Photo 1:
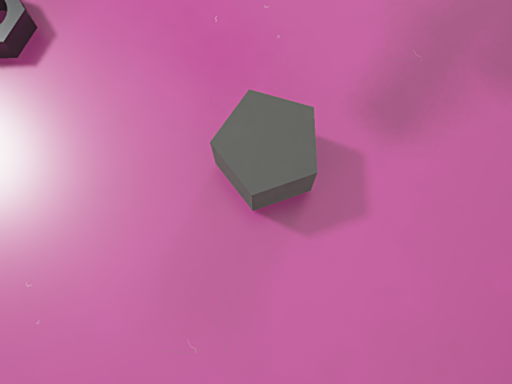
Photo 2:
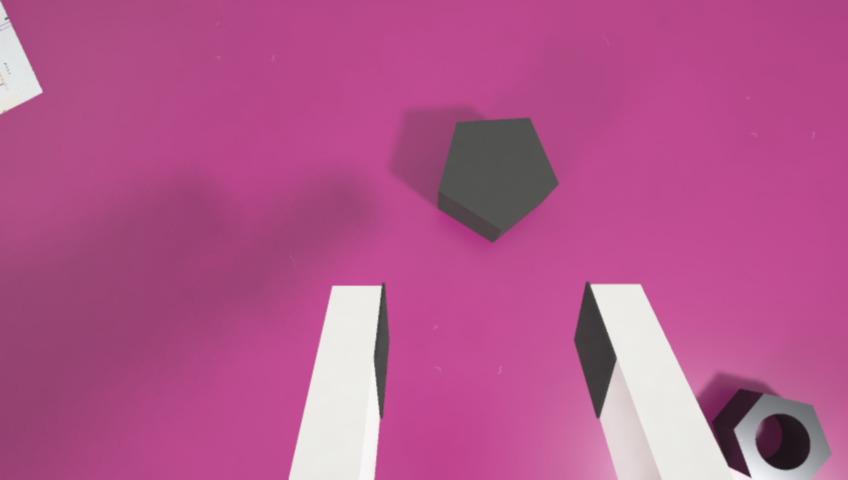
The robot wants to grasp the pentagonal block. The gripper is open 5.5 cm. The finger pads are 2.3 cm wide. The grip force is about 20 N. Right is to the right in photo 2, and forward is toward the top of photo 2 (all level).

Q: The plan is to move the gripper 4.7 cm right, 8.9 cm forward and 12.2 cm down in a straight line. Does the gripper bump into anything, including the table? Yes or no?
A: Yes
